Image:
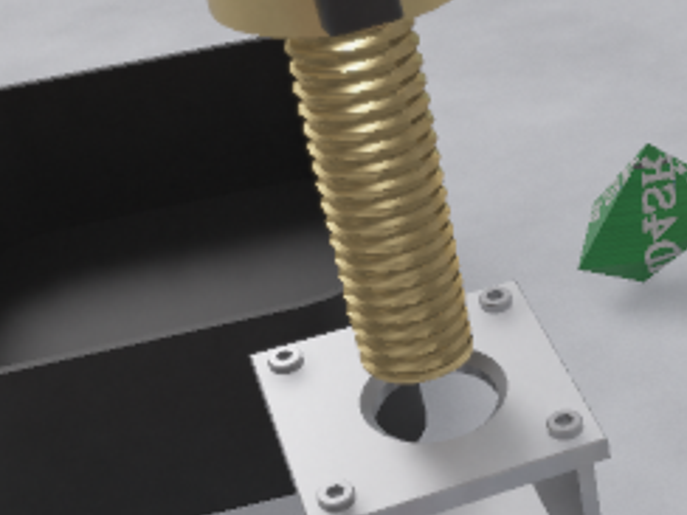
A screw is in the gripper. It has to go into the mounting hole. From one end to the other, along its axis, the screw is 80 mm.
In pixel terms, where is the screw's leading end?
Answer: [418, 354]

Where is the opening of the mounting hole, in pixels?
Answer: [433, 392]

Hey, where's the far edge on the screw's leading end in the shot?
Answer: [412, 328]

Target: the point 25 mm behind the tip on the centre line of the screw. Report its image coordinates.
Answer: [390, 223]

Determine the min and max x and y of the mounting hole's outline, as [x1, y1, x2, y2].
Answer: [371, 353, 496, 434]

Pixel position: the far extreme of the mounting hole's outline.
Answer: [425, 355]

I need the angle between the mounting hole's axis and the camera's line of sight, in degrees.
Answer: 51 deg

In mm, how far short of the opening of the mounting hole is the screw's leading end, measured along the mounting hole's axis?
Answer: 4.3 mm

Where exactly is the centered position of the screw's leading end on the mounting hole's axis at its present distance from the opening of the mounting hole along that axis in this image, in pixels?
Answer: [429, 373]

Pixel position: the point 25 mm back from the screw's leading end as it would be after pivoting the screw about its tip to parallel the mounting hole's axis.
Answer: [390, 233]

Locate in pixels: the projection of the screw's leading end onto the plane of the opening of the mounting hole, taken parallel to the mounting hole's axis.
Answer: [422, 373]

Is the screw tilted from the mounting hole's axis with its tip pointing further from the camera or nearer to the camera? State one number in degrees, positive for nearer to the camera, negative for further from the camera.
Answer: 7

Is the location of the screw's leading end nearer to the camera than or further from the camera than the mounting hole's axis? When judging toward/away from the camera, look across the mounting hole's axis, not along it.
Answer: Further

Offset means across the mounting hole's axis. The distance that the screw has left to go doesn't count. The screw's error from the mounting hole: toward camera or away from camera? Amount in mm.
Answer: Away from camera, 5.6 mm.
